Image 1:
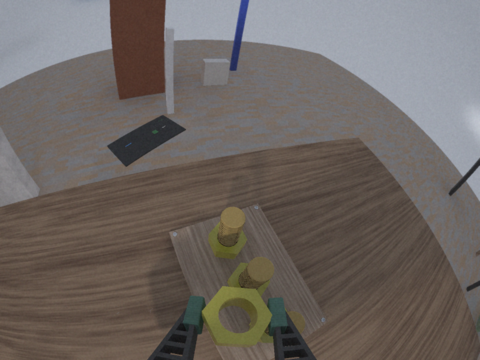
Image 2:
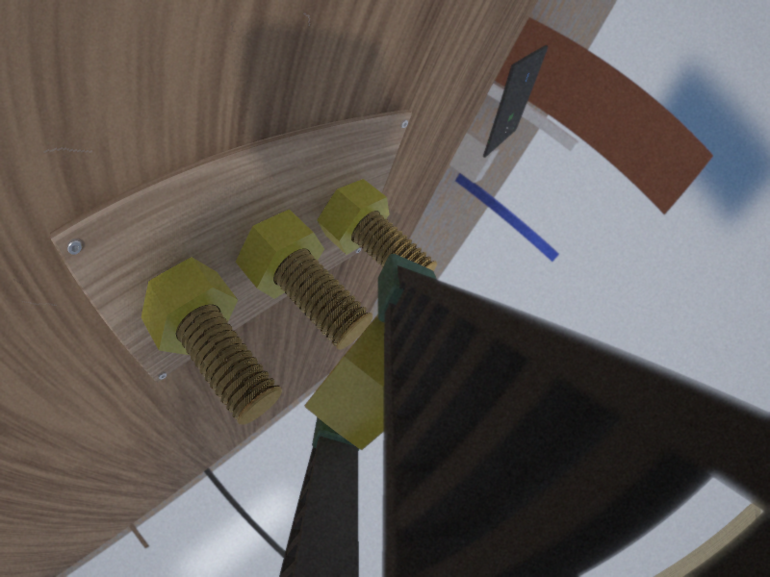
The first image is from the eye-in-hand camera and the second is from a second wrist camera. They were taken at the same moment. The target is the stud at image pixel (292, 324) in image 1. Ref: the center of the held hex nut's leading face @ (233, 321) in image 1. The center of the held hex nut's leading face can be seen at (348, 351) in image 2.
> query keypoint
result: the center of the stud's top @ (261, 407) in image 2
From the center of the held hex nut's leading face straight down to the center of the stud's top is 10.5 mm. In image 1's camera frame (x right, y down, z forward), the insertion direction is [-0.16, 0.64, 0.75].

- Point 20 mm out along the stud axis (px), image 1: (305, 323)
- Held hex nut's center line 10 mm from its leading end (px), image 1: (236, 317)
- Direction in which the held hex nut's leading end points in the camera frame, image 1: [-0.17, 0.78, 0.61]
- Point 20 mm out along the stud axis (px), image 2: (302, 453)
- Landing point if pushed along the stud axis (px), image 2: (320, 322)
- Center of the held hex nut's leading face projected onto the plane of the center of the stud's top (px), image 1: (231, 321)
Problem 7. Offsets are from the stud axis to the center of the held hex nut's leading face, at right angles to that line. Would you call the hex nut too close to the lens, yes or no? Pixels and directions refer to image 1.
Yes
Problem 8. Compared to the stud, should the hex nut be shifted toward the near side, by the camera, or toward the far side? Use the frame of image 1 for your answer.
Toward the far side, 41.0 mm.
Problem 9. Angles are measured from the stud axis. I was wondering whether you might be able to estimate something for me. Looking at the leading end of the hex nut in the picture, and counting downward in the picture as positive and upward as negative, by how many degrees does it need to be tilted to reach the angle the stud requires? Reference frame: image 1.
-12°
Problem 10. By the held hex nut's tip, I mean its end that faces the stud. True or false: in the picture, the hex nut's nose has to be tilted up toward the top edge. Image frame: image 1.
True
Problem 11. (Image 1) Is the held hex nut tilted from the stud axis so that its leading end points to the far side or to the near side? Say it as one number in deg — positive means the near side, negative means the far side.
0
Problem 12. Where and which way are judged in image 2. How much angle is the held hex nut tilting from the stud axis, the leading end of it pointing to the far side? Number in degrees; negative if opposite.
-8
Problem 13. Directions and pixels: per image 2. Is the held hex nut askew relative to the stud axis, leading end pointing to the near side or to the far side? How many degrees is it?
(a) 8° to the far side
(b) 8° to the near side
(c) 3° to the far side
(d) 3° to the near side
b
